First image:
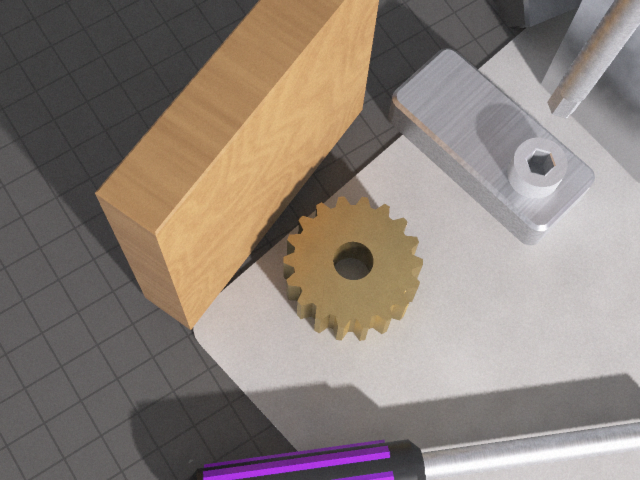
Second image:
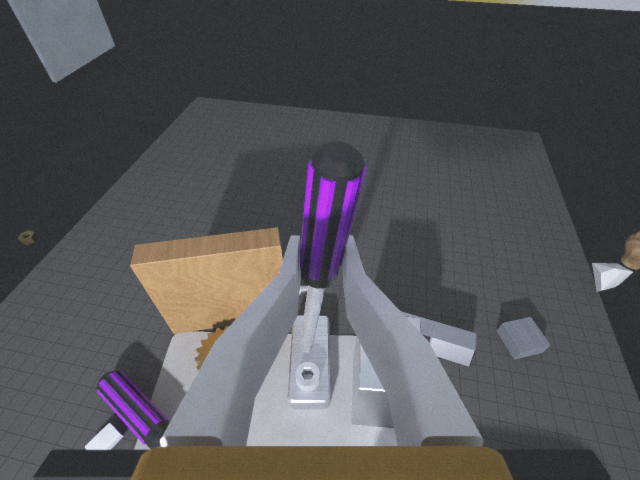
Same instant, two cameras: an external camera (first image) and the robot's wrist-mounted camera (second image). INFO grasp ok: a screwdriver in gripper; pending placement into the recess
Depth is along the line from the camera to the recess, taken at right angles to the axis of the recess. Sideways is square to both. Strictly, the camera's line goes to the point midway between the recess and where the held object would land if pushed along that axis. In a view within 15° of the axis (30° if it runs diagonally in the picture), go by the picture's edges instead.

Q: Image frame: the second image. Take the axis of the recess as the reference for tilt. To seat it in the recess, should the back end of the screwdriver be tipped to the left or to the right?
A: left

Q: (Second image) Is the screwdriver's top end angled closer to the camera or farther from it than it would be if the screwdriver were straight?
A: It's angled closer to the camera.

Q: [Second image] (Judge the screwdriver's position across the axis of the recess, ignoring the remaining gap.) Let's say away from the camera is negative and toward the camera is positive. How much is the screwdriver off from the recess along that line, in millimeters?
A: -3 mm

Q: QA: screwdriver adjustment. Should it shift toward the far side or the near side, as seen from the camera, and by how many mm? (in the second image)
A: Near side, 3 mm
